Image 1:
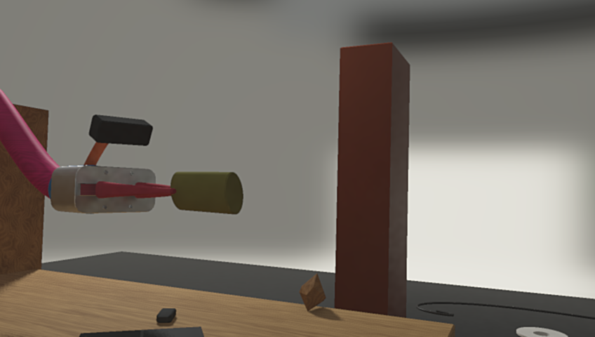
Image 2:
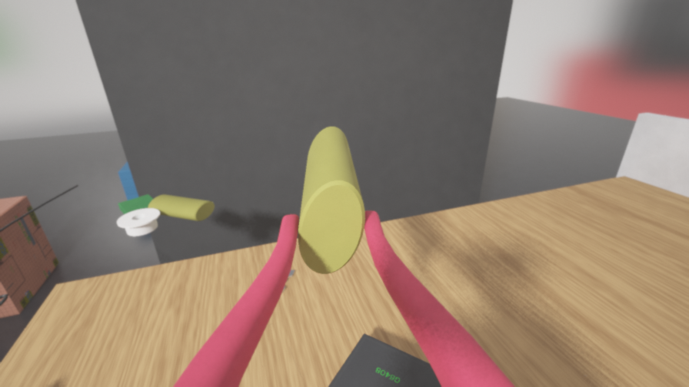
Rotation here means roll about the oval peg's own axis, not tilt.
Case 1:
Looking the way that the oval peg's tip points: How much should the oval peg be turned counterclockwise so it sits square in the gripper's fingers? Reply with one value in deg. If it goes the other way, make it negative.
13

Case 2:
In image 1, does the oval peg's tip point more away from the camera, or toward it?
toward
